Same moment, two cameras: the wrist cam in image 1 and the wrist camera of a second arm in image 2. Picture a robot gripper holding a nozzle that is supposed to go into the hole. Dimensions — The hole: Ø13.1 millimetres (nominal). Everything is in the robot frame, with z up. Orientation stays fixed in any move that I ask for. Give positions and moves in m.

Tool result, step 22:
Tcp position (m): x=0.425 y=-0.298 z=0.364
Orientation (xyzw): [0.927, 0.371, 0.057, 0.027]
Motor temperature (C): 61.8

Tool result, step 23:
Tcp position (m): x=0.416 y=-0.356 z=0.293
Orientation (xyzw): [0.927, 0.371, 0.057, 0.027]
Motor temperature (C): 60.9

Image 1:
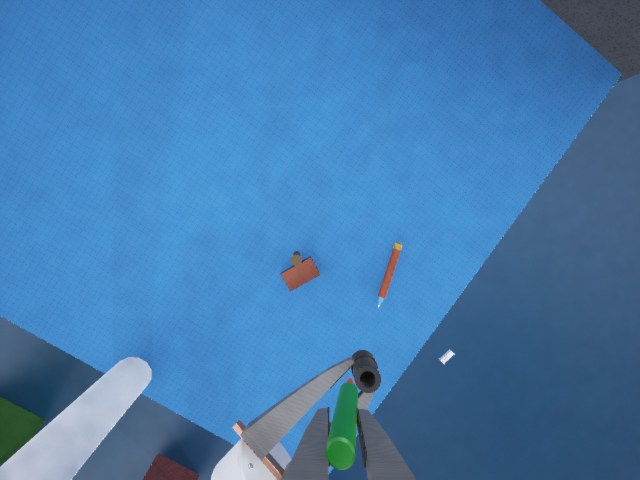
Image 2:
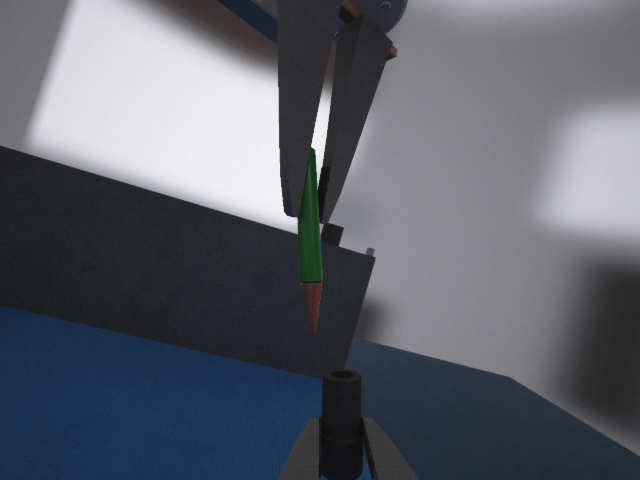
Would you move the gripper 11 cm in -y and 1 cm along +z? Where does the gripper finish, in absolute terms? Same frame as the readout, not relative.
x=0.416 y=-0.466 z=0.303
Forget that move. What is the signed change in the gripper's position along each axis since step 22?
x=-0.009 y=-0.058 z=-0.071
